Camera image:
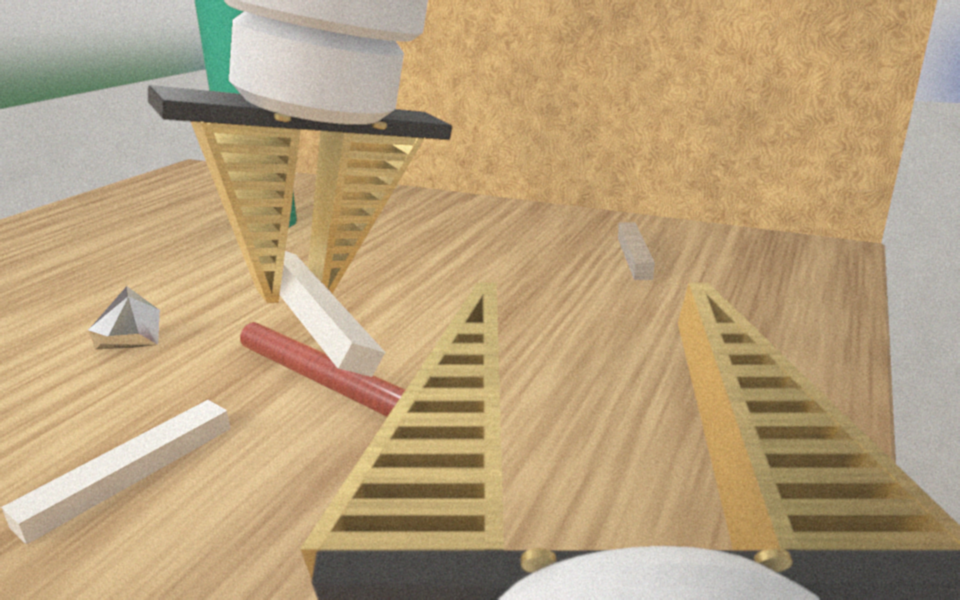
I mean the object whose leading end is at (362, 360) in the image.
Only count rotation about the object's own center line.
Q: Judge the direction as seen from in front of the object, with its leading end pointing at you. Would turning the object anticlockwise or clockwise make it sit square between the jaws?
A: Anticlockwise
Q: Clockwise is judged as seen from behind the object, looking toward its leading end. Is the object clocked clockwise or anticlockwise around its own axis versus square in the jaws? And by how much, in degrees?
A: 22 degrees anticlockwise
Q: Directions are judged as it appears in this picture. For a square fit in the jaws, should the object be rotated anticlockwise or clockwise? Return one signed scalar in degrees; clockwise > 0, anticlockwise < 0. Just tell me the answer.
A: -22
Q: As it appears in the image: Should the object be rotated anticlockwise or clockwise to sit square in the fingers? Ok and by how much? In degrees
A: 22 degrees anticlockwise
